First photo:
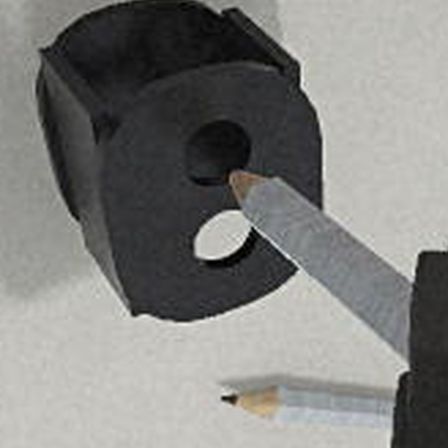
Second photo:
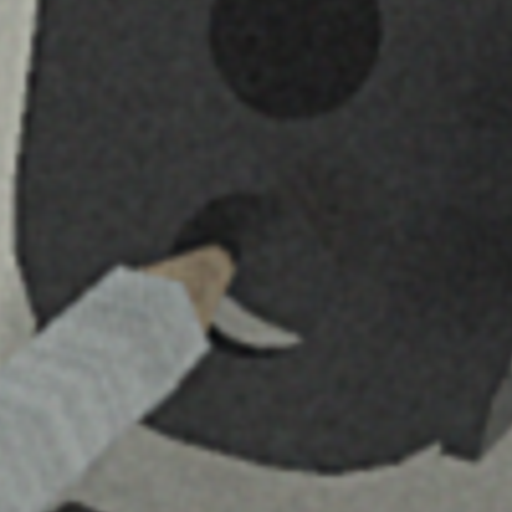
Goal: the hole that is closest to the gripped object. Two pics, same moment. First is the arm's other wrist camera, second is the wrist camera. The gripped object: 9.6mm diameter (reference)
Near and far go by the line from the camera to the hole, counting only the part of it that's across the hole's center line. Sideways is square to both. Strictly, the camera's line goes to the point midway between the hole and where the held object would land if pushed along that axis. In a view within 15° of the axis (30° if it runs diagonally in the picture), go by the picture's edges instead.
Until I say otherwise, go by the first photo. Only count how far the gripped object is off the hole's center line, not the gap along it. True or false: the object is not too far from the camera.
False
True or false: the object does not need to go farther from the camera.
True
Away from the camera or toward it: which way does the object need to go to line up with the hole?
toward
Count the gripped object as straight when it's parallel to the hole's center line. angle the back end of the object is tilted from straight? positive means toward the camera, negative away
+6.6°
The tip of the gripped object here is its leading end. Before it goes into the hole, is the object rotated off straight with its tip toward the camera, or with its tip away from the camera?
It's rotated with its tip away from the camera.
